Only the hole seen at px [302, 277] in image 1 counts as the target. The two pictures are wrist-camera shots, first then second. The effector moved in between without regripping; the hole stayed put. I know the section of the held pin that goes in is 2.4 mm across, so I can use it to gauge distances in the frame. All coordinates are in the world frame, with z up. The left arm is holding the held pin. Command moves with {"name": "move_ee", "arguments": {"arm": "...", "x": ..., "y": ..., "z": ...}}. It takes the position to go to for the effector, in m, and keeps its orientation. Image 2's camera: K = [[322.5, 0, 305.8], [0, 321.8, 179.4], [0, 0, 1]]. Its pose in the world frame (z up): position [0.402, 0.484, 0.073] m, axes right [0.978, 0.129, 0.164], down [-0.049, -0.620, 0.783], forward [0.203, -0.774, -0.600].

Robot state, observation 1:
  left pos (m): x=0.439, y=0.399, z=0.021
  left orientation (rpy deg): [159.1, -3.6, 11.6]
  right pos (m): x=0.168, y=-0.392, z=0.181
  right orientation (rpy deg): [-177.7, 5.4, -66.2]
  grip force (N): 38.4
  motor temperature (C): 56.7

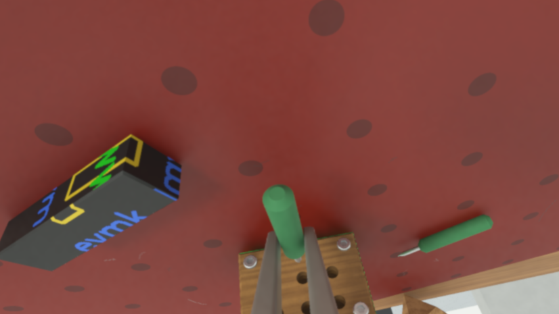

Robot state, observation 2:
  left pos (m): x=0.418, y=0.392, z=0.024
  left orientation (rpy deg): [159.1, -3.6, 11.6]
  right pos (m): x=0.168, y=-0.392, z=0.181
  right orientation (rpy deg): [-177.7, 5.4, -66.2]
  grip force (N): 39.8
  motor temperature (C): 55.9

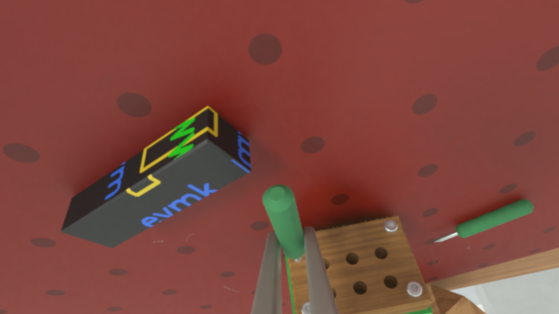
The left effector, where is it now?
x=0.418, y=0.392, z=0.024

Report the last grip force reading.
39.8 N
